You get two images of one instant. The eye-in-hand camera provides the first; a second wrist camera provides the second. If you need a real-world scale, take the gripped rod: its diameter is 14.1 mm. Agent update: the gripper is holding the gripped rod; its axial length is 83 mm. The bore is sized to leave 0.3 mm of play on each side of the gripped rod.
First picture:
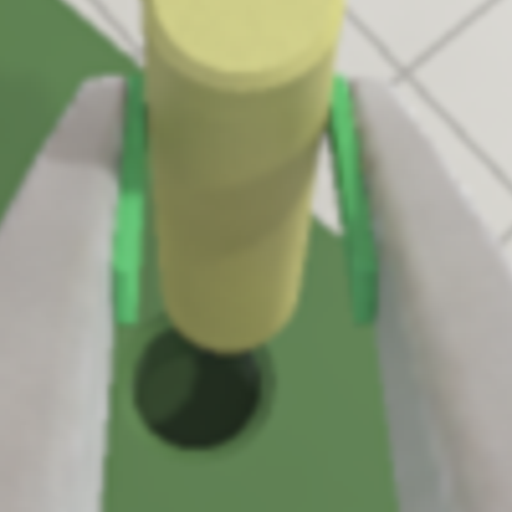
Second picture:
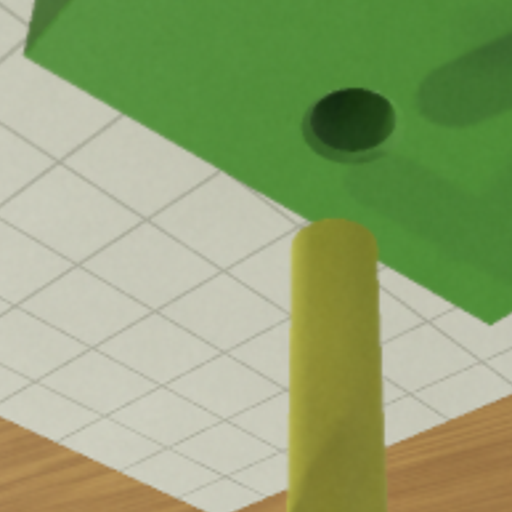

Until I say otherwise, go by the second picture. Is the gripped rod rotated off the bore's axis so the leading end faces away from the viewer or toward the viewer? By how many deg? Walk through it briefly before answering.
If it were straight, the gripped rod would be seen about 50° from end-on
It's seen about 50° from end-on
Its tail end leans 50 - 50 = 0°
Answer: 0°

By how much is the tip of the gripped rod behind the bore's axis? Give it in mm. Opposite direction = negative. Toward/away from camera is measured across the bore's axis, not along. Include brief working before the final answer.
Leading end at [334, 243], bore at [353, 127]
Gap along the axis ≈ 20.3 mm
Pushed straight in, it lands at [333, 152]
Its miss has a component of 25.2 px away from the viewer
Scale that way ≈ 4.22 px/mm
Offset = 25.2 / 4.22 = 6.0 mm
Answer: +6.0

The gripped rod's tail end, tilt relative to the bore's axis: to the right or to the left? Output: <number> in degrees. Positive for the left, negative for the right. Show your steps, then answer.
Leading end at [334, 243]
30 mm back along its center line: [336, 399]
If it were straight, that would be at [336, 399]
The difference has a component of 0.0 px to the right
At about 6.72 px/mm, that's 0.0 / 6.72 = 0.0 mm
Its tail end leans asin(0.0 / 30) = 0° that way
Answer: 0
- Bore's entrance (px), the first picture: [196, 382]
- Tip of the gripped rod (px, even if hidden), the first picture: [229, 285]
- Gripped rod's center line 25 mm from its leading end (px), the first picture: [232, 219]
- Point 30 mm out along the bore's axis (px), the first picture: [195, 321]
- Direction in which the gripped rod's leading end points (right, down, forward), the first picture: [0.00, 0.39, 0.92]
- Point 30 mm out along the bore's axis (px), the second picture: [357, 266]
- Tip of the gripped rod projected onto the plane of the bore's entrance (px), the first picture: [227, 329]

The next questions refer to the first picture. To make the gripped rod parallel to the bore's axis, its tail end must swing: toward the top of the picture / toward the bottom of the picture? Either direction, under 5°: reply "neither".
neither

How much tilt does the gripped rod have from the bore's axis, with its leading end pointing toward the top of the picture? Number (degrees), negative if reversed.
0
